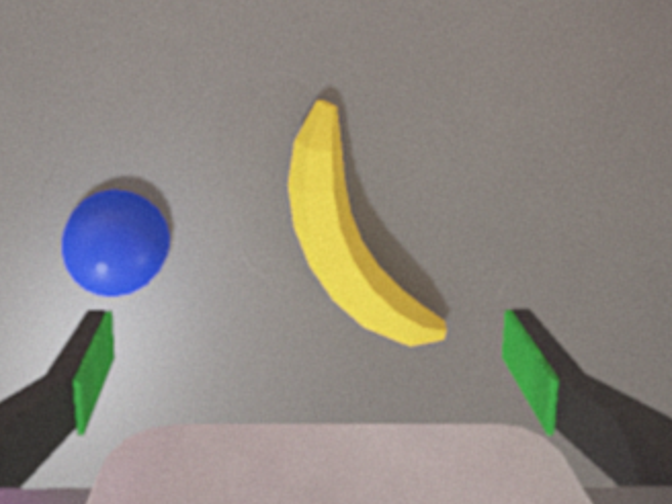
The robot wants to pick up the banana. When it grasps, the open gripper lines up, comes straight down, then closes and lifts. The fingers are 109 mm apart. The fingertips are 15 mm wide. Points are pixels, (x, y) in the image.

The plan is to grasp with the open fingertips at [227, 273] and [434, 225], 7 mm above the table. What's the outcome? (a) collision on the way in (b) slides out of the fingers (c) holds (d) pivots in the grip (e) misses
c
